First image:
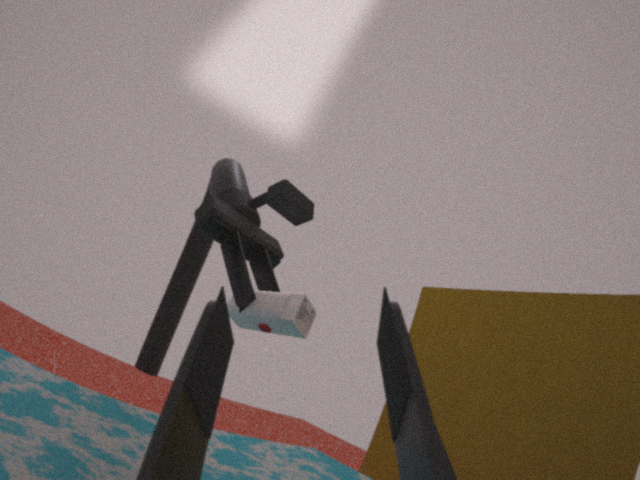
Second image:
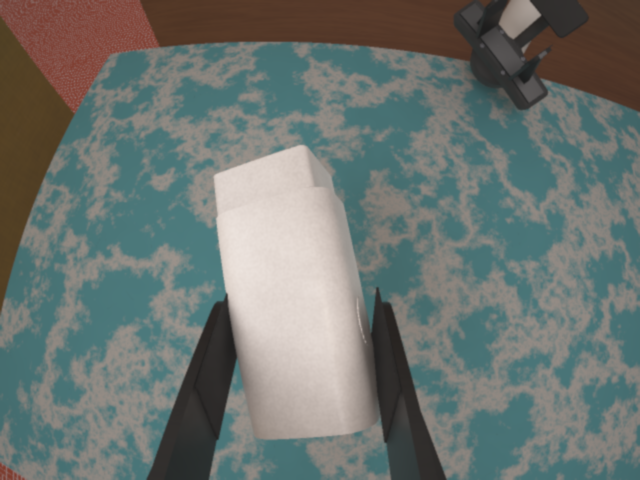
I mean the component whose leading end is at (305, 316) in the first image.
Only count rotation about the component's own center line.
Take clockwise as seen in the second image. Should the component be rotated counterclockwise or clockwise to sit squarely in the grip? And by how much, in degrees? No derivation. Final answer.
17° clockwise
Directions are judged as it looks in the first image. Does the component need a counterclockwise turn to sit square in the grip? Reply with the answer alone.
Yes
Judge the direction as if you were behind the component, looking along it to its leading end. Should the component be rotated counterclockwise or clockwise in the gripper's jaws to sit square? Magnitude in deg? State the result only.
17° clockwise
